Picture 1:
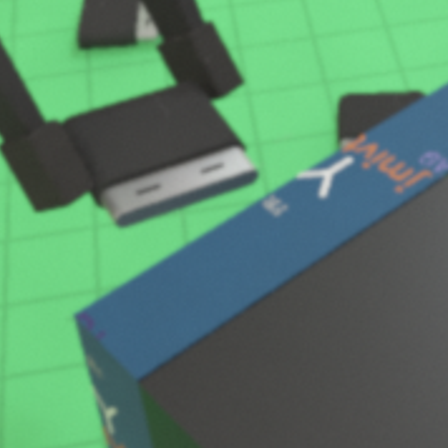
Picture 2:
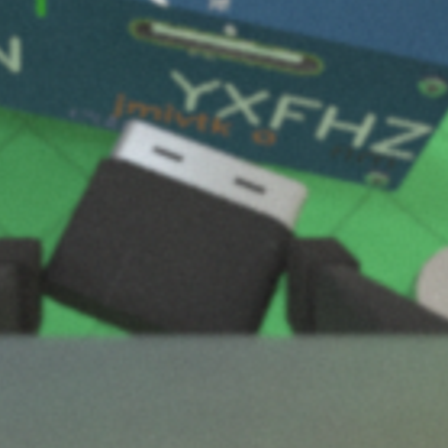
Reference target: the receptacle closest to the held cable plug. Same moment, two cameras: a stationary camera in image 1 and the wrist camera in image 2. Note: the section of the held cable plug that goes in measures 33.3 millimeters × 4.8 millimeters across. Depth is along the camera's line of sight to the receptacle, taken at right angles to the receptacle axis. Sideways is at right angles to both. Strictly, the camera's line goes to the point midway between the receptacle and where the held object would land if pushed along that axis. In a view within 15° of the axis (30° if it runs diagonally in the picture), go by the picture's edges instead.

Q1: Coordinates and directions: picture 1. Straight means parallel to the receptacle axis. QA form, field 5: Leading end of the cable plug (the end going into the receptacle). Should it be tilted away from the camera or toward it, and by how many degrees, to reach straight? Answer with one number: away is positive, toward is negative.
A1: 5.9°
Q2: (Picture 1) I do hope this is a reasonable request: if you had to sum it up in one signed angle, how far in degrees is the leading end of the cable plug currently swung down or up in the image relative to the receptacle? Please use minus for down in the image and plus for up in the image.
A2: -10.8°
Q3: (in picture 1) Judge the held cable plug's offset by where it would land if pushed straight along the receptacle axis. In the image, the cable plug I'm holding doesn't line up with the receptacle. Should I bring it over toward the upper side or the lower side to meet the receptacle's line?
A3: upper
